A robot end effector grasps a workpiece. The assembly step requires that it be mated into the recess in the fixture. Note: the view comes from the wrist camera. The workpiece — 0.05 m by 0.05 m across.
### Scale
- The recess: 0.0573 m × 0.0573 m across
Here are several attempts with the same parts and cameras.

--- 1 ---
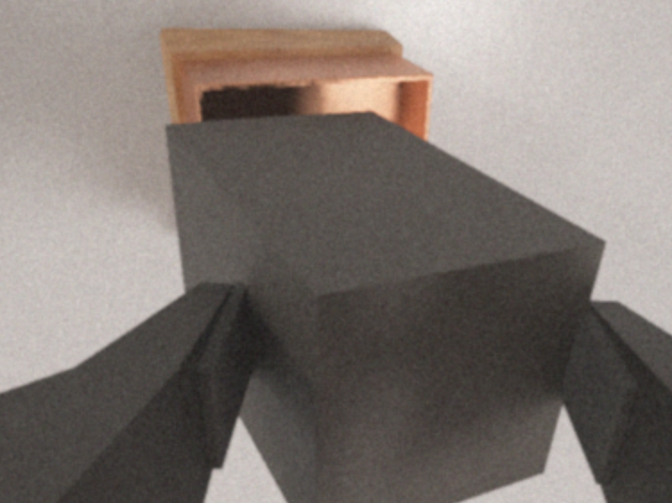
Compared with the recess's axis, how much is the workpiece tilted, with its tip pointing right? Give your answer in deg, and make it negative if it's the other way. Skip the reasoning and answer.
-7
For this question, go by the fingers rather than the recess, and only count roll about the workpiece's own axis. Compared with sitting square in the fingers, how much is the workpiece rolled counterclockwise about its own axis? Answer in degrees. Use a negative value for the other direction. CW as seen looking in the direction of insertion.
-1
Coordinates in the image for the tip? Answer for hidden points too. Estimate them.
(277, 220)
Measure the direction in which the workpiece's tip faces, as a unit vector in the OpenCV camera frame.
[-0.46, -0.54, 0.71]

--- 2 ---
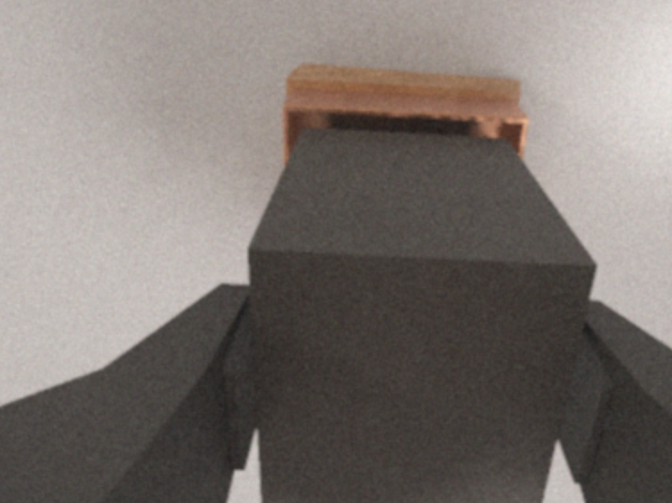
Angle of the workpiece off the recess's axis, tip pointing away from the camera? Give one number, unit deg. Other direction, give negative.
0
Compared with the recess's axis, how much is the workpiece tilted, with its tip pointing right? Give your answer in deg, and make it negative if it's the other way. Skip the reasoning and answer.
0
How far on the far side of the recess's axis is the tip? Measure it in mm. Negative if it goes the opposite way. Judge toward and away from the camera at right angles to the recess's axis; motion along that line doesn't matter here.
0.0
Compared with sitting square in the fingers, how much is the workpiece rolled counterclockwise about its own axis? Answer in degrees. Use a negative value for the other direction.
0
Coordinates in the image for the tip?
(398, 231)
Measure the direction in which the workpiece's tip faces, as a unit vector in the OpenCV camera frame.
[0.00, -0.53, 0.85]

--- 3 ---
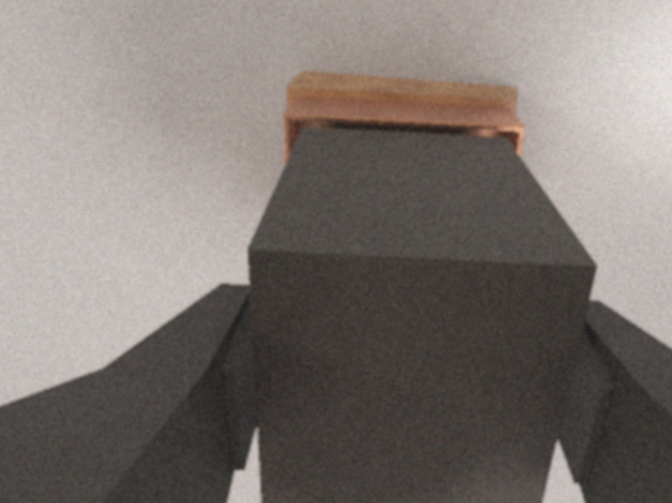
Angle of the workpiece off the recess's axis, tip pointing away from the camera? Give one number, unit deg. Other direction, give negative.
0
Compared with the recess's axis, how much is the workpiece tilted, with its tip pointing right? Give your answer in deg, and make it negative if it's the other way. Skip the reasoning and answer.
0
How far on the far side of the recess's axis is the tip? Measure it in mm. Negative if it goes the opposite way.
-2.6
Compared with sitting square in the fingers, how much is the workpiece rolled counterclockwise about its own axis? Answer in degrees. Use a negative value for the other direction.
0
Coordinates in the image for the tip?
(398, 230)
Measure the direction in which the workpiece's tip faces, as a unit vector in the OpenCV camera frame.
[0.00, -0.53, 0.85]

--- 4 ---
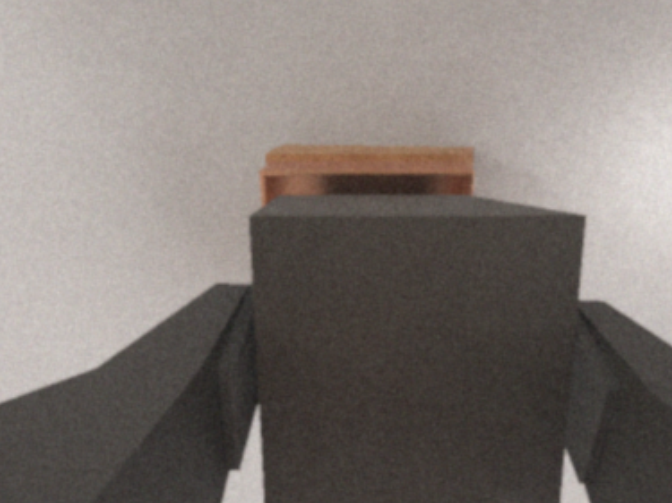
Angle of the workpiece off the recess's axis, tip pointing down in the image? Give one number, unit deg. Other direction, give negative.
7
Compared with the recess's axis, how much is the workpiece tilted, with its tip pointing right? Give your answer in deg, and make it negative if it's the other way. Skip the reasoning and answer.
-5
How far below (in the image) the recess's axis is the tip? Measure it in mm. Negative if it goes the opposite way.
-0.6
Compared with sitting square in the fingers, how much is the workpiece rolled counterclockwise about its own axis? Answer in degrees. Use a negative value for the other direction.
3
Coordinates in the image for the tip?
(375, 290)
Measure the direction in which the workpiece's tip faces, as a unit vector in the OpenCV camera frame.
[-0.09, -0.30, 0.95]

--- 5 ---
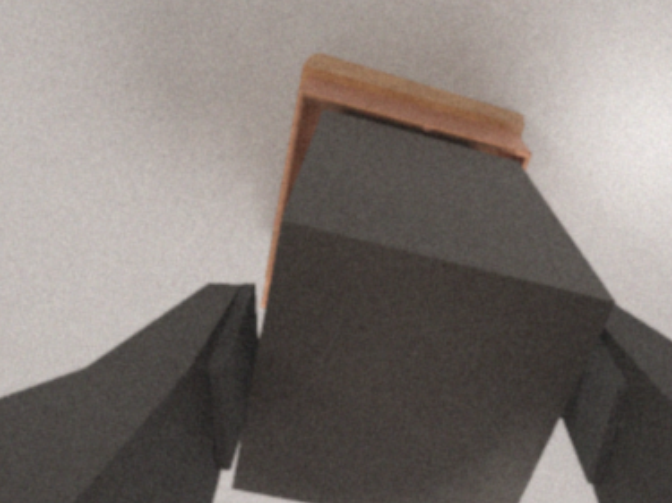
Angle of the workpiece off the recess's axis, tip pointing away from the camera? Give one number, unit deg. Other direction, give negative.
0
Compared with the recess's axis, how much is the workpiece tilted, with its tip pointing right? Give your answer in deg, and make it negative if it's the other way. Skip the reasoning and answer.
0
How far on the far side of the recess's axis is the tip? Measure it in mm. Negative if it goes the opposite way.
-2.2
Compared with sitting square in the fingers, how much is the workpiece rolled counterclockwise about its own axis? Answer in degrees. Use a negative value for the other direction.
-12
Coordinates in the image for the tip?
(396, 231)
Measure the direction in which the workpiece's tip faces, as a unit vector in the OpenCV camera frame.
[0.00, -0.53, 0.85]

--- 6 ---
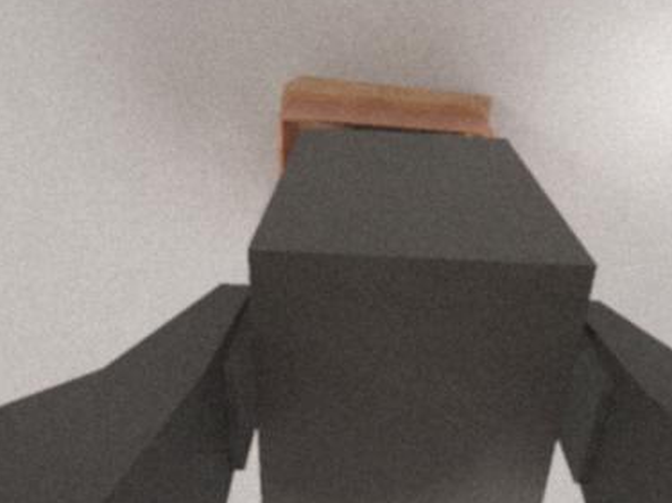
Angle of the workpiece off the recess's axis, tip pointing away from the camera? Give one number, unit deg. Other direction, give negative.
0
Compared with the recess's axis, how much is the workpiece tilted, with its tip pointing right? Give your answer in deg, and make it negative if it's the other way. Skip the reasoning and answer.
0
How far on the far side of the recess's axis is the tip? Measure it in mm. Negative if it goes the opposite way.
-6.9
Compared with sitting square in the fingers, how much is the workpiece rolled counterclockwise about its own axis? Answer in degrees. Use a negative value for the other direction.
0
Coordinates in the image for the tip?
(398, 231)
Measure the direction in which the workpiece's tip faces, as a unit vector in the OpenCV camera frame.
[0.00, -0.53, 0.85]

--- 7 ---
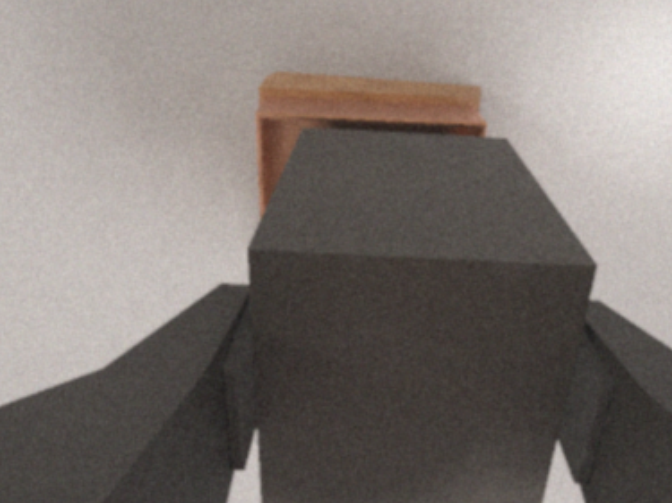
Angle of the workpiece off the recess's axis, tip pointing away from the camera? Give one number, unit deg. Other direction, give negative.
0
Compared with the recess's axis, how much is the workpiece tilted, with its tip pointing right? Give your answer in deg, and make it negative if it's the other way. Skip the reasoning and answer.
2
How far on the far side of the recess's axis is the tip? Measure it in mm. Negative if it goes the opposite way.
-2.7
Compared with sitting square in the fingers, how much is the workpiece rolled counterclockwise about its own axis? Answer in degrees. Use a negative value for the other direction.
0
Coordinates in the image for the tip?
(398, 231)
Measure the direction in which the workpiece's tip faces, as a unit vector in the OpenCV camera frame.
[0.00, -0.53, 0.85]

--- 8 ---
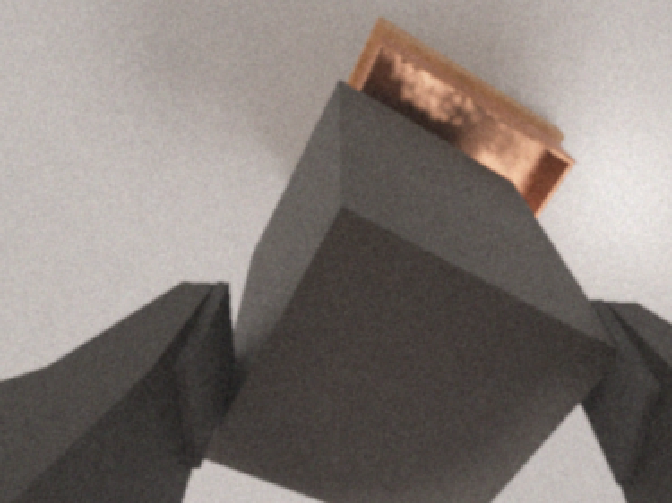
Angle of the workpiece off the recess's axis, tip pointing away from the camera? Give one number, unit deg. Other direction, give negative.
-3
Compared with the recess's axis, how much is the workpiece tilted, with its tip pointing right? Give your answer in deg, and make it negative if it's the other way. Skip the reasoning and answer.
-3
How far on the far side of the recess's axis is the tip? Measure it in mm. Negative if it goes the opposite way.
-1.9
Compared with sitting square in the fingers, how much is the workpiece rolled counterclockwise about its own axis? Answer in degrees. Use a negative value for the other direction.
-27
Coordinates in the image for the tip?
(379, 218)
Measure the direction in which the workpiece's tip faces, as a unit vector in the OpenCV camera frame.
[-0.05, -0.57, 0.82]
